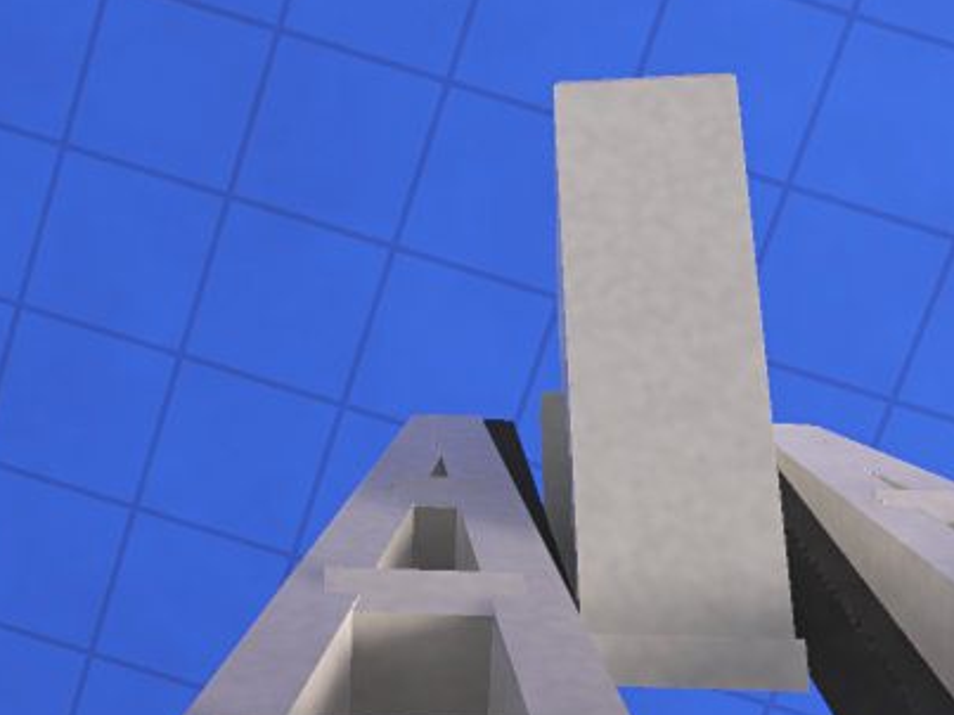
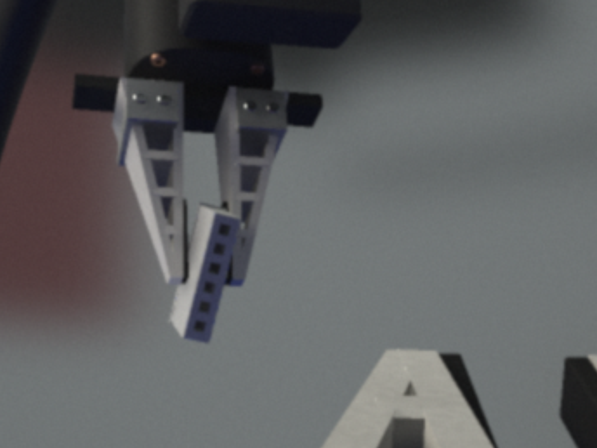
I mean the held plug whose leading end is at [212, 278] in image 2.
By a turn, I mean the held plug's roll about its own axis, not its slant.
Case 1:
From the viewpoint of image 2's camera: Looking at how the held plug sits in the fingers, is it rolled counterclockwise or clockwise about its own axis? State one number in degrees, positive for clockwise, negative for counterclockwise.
10

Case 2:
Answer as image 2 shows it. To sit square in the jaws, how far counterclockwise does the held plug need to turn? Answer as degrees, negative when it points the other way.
10
